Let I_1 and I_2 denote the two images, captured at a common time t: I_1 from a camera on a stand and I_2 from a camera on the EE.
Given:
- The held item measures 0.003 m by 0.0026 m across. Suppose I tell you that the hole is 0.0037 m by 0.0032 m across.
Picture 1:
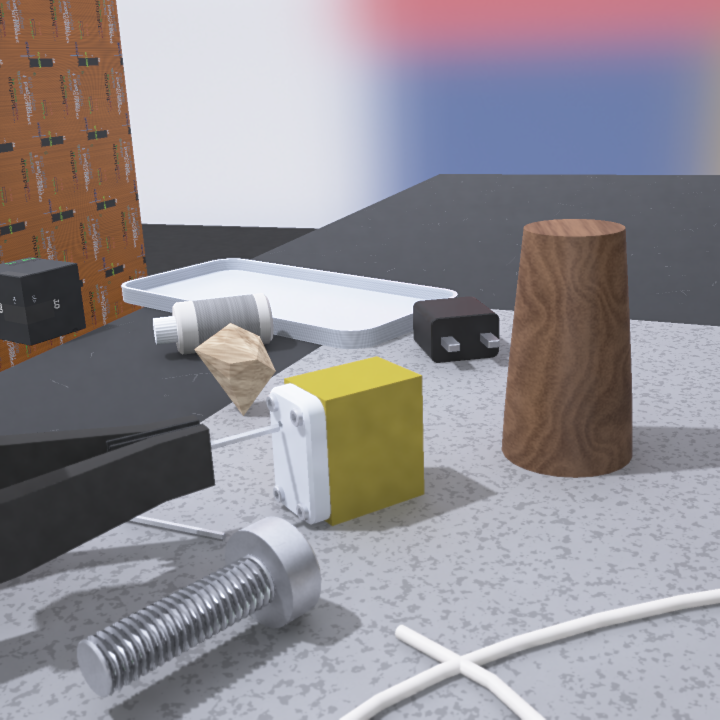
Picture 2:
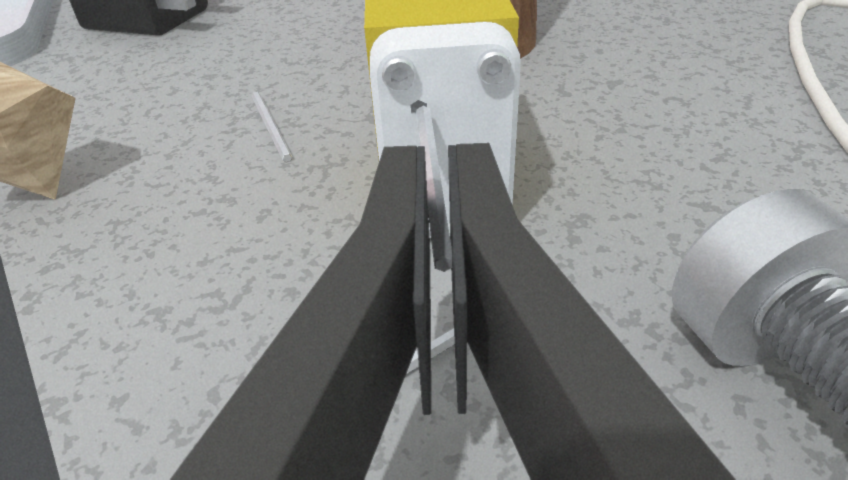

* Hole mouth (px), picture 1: [280, 425]
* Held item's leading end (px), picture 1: [278, 427]
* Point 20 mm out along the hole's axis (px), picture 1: [229, 438]
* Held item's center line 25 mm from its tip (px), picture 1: [214, 444]
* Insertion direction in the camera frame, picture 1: [0.84, -0.20, 0.51]
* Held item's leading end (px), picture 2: [423, 112]
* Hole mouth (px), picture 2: [418, 108]
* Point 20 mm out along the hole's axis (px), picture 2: [425, 163]
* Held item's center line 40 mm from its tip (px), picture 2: [441, 243]
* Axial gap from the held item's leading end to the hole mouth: 1.3 mm
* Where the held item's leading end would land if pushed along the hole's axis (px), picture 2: [423, 109]
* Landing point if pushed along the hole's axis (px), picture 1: [281, 426]
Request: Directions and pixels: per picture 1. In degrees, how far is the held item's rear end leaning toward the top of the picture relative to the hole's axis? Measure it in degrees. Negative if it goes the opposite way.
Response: 0
